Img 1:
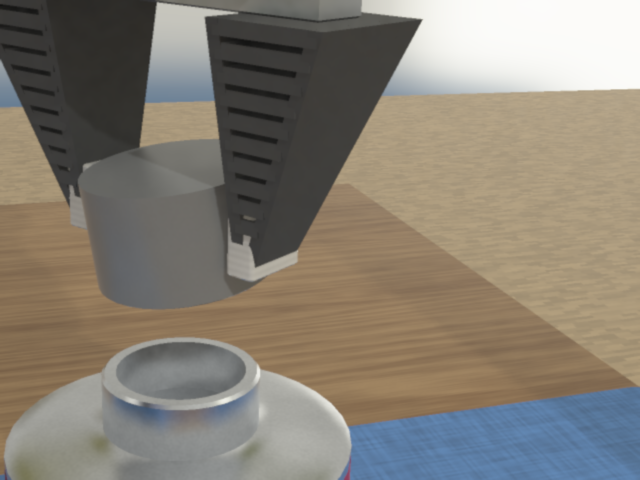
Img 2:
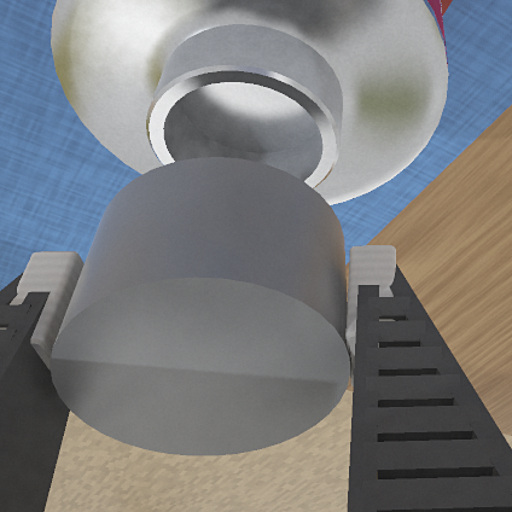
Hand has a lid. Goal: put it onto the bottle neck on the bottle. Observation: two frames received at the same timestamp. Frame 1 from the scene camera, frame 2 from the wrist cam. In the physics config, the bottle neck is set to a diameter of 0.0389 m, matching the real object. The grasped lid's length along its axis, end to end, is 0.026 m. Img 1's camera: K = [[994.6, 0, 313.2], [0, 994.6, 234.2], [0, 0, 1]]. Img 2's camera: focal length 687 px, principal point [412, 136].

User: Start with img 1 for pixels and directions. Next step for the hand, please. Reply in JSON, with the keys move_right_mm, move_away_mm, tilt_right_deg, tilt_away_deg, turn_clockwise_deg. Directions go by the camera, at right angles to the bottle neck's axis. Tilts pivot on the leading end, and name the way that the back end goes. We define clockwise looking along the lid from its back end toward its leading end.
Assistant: {"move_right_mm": -1.6, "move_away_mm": -1.7, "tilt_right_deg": 8, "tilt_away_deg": 2, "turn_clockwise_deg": 0}

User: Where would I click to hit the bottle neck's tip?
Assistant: [181, 369]

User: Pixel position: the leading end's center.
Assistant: [188, 270]

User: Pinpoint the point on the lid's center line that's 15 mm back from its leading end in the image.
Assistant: [178, 211]

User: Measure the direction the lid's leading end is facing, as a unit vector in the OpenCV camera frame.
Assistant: [0.10, 0.92, 0.37]

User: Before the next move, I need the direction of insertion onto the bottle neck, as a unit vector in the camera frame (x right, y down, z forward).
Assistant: [-0.04, 0.95, 0.32]

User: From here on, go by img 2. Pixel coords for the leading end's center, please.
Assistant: [225, 250]

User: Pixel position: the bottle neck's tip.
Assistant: [244, 143]

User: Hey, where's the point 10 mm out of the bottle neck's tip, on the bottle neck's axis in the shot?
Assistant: [236, 179]

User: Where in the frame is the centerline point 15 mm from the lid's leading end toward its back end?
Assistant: [215, 317]

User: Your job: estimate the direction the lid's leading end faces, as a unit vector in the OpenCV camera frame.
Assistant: [-0.11, -0.58, 0.81]

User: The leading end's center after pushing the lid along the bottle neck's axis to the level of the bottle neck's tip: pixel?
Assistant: [246, 151]

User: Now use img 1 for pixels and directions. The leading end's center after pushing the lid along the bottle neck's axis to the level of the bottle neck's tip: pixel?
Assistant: [187, 365]

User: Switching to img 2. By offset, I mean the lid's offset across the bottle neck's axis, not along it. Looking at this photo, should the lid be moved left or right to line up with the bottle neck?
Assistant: It should be moved left.

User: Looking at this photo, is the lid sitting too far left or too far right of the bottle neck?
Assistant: It's sitting too far right.
